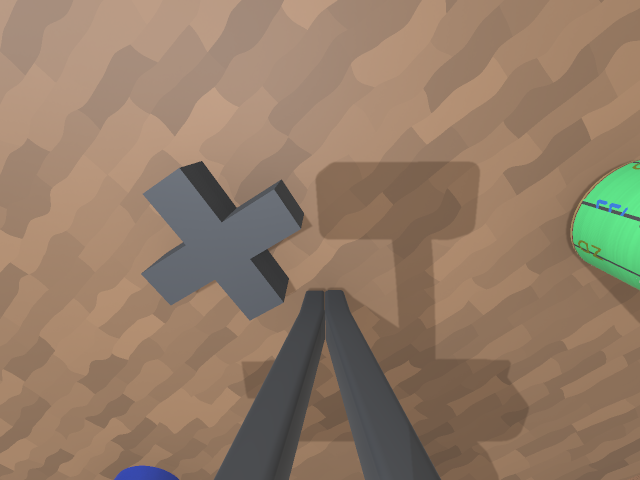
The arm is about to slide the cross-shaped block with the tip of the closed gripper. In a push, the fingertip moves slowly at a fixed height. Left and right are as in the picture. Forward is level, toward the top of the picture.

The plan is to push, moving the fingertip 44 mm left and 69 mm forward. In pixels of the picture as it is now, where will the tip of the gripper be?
(224, 169)

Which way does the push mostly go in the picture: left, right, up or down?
up

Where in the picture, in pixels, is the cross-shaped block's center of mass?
(226, 242)

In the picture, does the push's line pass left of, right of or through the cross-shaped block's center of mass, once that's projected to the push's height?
Right of it

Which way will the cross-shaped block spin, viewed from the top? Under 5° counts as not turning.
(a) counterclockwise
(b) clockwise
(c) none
a

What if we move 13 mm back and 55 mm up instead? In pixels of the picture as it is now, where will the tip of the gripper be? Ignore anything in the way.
(325, 424)

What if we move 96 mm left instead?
(140, 304)
